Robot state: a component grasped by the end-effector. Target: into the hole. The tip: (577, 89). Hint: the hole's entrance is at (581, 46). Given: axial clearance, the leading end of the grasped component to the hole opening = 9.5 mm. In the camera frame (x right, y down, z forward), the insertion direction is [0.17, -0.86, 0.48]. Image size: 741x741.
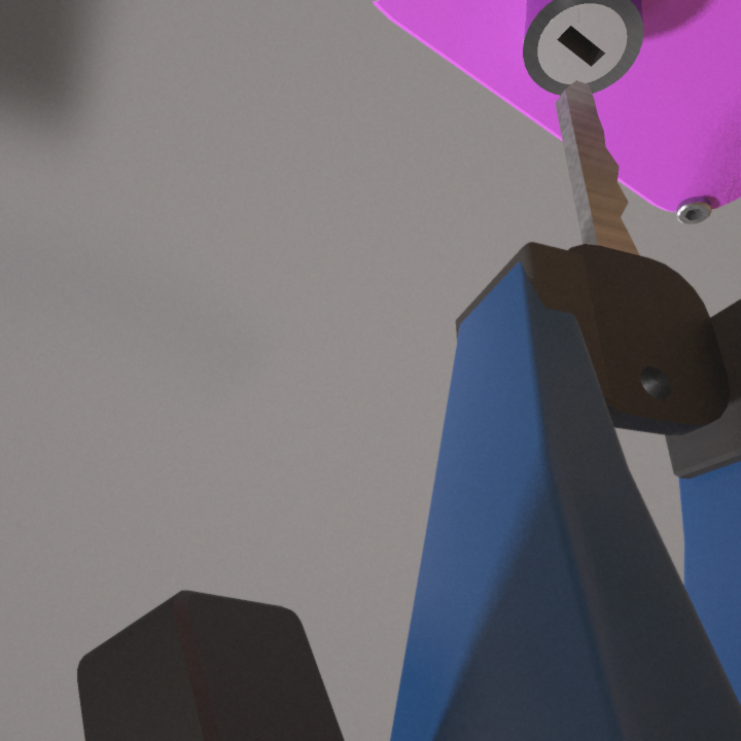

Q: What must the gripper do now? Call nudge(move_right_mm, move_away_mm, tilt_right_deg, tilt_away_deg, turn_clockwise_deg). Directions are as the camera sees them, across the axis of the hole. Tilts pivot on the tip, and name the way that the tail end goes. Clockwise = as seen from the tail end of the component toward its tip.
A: nudge(0.5, -0.5, -9, -5, 11)

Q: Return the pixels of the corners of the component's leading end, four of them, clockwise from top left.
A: (576, 80), (588, 84), (578, 97), (566, 93)

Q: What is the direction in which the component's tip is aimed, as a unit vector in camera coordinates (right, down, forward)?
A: [0.00, -0.89, 0.45]

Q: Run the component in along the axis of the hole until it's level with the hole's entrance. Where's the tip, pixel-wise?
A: (578, 49)

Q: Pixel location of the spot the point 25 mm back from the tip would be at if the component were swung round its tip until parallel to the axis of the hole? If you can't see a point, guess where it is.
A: (575, 214)
